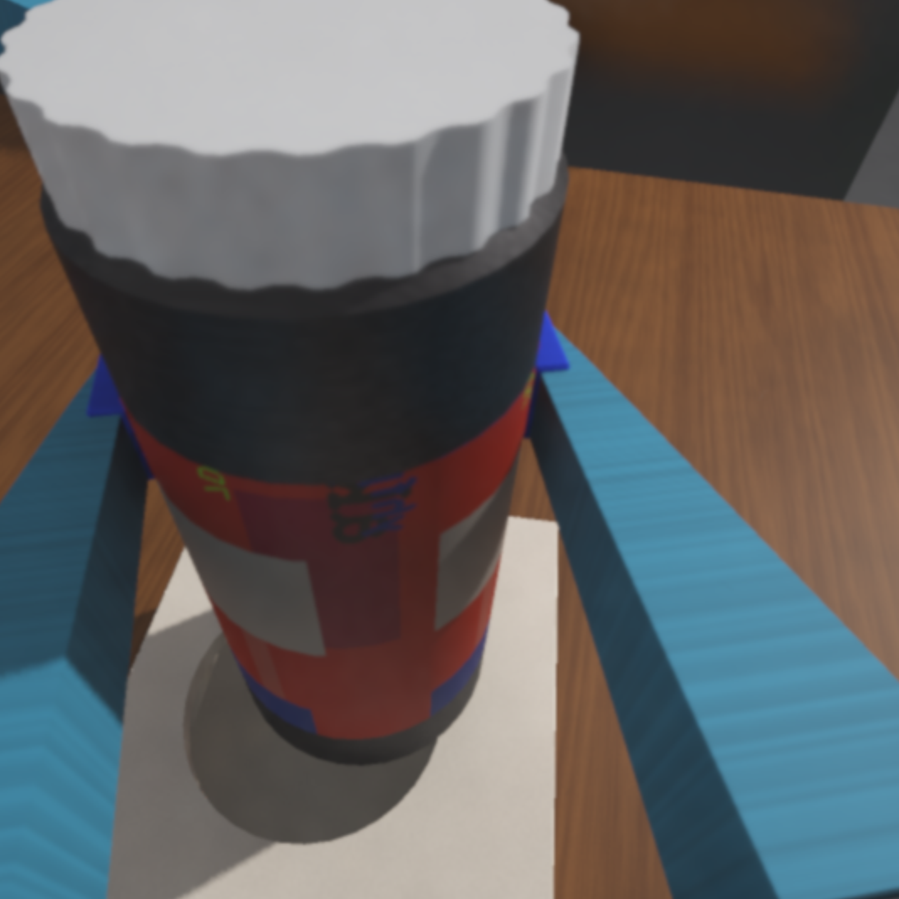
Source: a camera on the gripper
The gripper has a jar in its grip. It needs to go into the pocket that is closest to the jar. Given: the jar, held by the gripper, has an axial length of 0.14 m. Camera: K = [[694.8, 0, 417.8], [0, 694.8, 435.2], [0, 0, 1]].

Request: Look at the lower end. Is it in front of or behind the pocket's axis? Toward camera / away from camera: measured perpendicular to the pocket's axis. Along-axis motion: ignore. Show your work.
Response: Lower end at (365, 643), pocket at (314, 698)
Gap along the axis ≈ 4.5 mm
Pushed straight in, it lands at (366, 651)
Its miss has a component of 34.5 px away from the viewer
Scale that way ≈ 3.85 px/mm
Offset = 34.5 / 3.85 = 9.0 mm
Final answer: behind
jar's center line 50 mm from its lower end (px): (352, 530)
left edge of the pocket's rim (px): (183, 730)
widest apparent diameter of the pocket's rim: 271 px
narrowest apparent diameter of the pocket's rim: 246 px
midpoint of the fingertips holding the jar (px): (333, 356)
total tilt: 0 degrees
